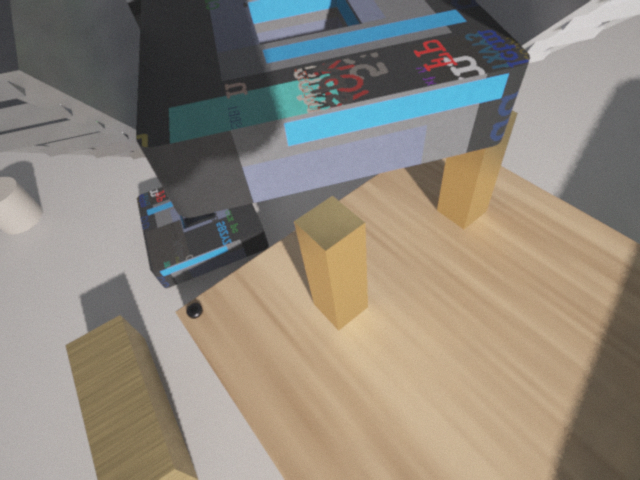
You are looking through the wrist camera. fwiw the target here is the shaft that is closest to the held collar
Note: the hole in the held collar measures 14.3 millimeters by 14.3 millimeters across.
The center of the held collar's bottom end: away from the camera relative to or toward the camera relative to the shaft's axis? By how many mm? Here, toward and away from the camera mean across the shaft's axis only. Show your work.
Leading end at (309, 86), shaft at (329, 222)
Gap along the axis ≈ 38.0 mm
Pushed straight on, it lands at (329, 227)
Its miss has a component of 5.1 px toward the camera
Scale that way ≈ 3.16 px/mm
Offset = 5.1 / 3.16 = 1.6 mm
=> toward, 1.6 mm
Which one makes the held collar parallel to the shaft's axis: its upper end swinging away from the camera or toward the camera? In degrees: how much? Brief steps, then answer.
If it were straight, the held collar would be seen about 58° from end-on
It's seen about 56° from end-on
Its upper end leans 58 - 56 = 2° toward the camera, so its leading end points away from the camera
=> away, 2°
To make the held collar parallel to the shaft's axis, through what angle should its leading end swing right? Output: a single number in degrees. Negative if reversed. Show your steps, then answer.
Leading end at (309, 86)
10 mm back along its center line: (302, 27)
If it were straight, that would be at (301, 26)
The difference has a component of 1.4 px right
At about 6.65 px/mm, that's 1.4 / 6.65 = 0.2 mm
Its upper end leans asin(0.2 / 10) = 1° that way, so its leading end points left
=> +1
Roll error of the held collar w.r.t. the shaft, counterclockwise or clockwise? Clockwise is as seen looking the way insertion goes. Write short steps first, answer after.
Across its leading end, its midline runs from (172, 115) to (440, 57)
Matched to the shaft, that would run from (188, 152) to (407, 32)
So it's rolled about 25° clockwise
=> clockwise
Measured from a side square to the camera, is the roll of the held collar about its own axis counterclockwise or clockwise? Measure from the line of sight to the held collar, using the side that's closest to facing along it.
counterclockwise
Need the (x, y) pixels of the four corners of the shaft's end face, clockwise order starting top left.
(293, 221), (332, 195), (365, 222), (325, 251)
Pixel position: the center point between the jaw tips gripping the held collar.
(310, 94)
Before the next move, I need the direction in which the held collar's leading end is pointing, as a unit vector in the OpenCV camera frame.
[0.08, 0.58, 0.81]
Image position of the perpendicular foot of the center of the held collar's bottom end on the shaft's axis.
(309, 80)
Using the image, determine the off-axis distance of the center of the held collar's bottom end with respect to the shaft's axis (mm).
1.6 mm
